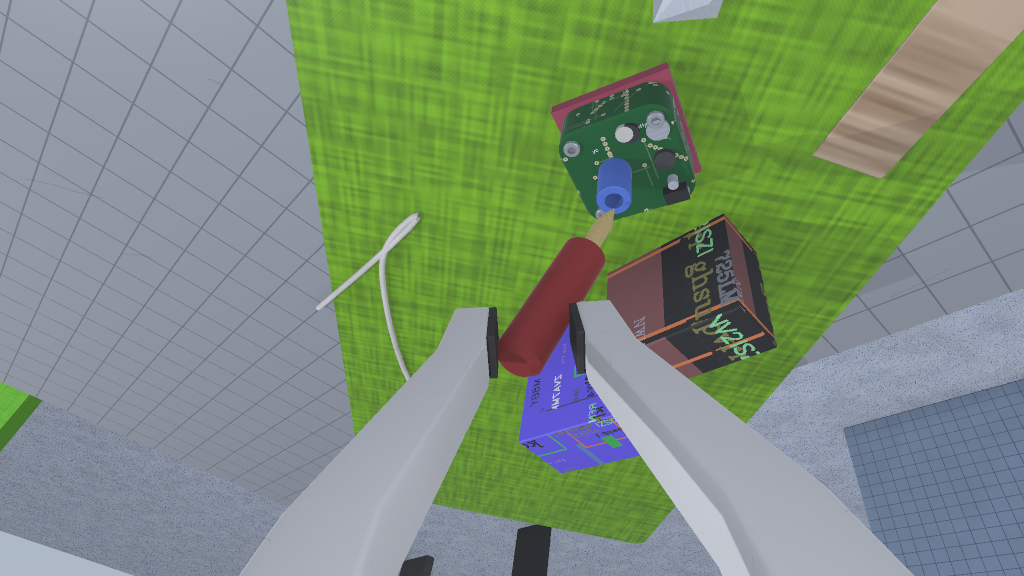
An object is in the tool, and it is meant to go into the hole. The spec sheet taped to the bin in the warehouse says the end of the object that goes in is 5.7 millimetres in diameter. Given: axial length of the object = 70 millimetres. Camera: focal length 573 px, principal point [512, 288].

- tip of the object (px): [613, 209]
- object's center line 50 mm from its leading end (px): [547, 312]
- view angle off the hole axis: 37°
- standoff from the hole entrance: 3.8 mm
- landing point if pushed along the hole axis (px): [613, 202]
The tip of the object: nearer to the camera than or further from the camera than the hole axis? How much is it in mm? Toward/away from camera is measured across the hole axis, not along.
further, 0.5 mm
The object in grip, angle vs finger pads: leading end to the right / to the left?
right
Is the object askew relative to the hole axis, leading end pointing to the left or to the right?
right
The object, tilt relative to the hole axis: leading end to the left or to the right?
right
